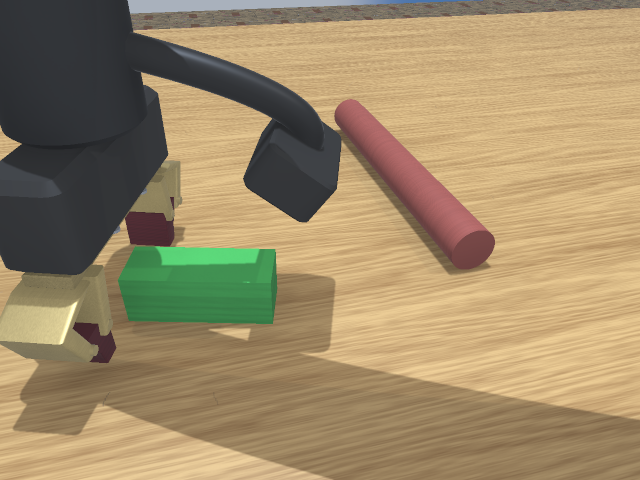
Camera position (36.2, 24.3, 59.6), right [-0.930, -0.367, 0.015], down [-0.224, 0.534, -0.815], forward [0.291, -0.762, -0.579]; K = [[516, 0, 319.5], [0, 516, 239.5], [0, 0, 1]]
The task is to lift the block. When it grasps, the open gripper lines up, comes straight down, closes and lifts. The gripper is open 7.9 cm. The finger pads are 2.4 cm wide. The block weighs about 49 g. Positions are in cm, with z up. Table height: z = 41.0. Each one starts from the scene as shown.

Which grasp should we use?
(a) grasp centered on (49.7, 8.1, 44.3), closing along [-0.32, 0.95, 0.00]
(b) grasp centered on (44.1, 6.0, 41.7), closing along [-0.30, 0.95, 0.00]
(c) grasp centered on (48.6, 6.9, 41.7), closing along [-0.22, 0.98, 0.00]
(c)

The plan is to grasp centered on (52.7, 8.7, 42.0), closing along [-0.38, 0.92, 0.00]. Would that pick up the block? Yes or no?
Yes

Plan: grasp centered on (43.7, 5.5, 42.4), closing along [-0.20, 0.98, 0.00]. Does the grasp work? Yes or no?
No

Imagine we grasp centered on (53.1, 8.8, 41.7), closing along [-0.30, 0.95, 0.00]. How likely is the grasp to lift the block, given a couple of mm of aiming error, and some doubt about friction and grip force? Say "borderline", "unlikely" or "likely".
likely
